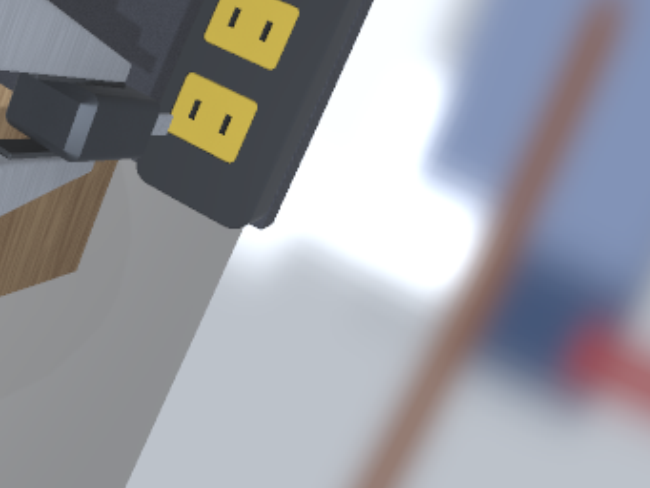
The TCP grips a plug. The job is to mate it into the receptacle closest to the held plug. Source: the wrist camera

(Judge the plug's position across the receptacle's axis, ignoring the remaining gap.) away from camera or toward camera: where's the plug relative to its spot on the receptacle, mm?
away from camera, 5 mm
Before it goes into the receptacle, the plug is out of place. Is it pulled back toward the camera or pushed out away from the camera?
Pushed out
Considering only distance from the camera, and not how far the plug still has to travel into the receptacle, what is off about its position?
It is too far from the camera
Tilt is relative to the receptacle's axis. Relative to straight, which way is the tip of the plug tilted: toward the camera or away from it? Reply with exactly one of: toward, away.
toward
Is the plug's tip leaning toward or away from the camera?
It's leaning toward the camera.
